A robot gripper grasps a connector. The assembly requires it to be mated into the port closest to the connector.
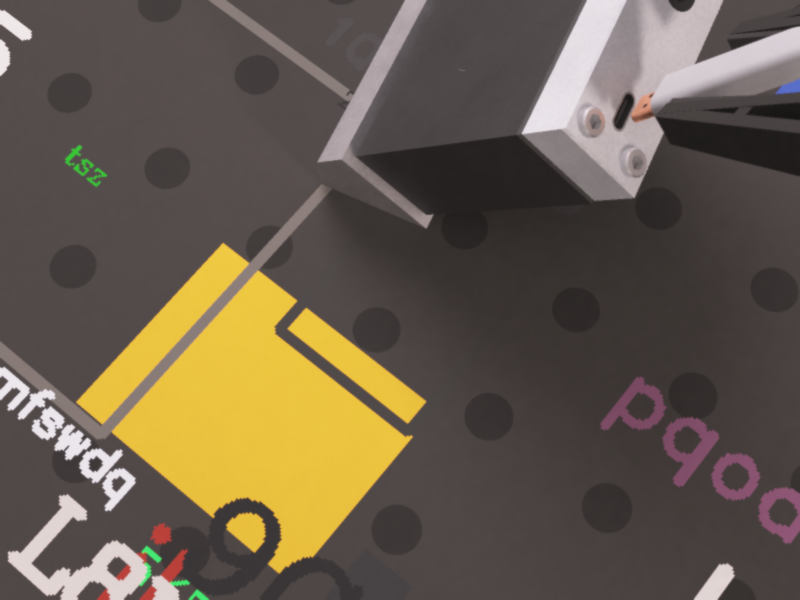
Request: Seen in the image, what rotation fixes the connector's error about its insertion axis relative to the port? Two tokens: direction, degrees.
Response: anticlockwise 15
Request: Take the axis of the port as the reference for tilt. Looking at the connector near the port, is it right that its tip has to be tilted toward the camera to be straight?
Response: No
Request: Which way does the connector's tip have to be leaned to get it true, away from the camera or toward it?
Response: Away
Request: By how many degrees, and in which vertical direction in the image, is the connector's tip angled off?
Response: 10° down
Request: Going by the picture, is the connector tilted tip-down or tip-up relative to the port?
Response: tip-down
